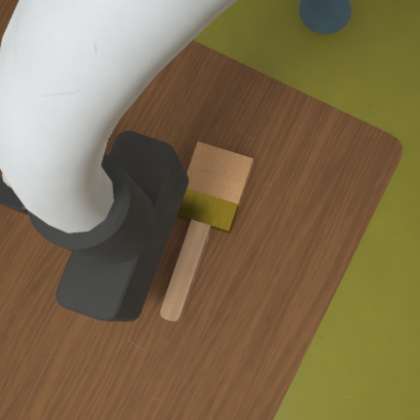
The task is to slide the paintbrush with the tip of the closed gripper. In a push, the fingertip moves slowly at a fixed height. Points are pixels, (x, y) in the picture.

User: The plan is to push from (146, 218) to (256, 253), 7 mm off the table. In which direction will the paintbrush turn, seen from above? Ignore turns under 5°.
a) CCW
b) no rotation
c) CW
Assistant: a
